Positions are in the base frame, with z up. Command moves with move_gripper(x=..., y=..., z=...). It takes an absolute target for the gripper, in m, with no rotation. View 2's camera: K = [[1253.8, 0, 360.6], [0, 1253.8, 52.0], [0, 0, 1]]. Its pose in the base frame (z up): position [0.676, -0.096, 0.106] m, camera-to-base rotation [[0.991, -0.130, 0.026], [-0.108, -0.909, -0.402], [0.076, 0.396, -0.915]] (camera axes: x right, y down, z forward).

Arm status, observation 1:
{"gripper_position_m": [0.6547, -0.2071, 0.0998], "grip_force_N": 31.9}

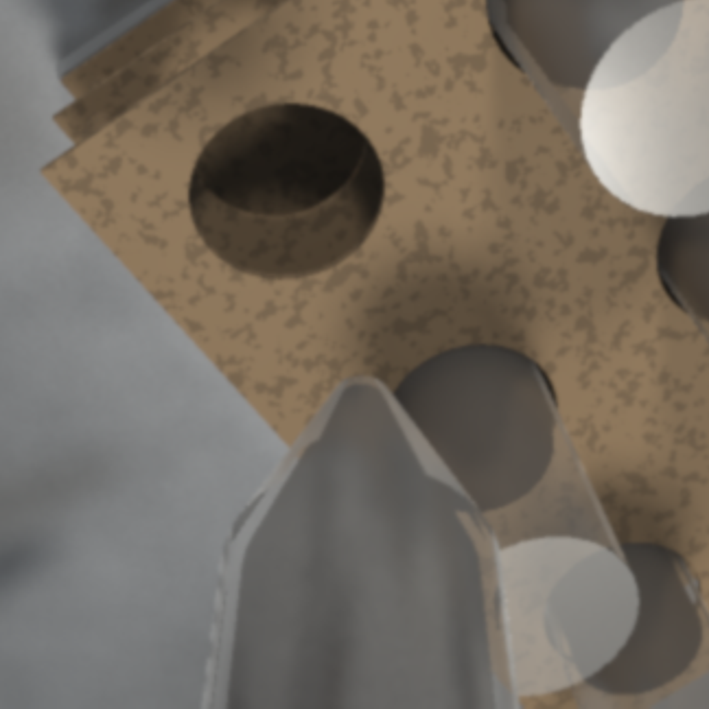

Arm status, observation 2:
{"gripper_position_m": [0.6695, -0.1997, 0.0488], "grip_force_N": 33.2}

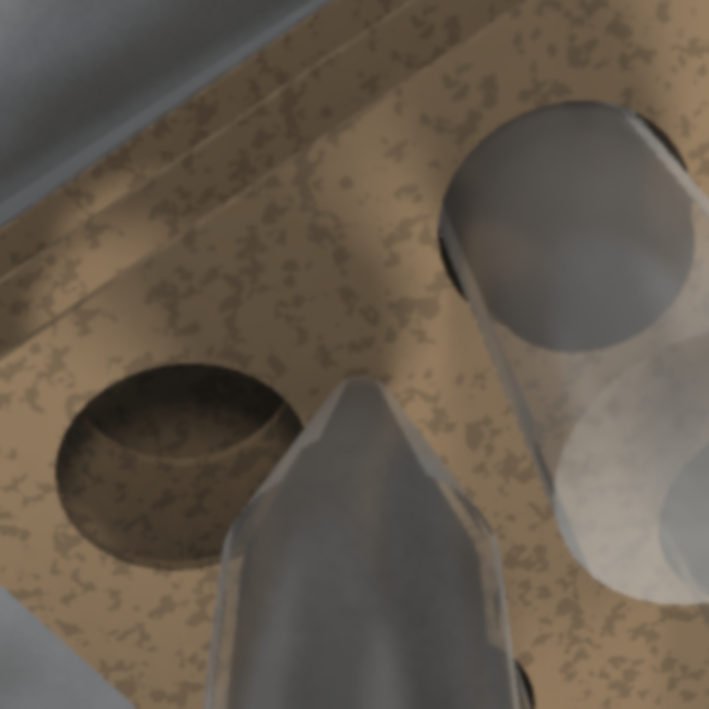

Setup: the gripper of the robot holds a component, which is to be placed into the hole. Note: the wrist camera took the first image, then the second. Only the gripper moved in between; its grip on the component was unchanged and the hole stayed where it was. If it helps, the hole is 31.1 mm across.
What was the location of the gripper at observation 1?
[0.6547, -0.2071, 0.0998]

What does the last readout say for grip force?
33.2 N
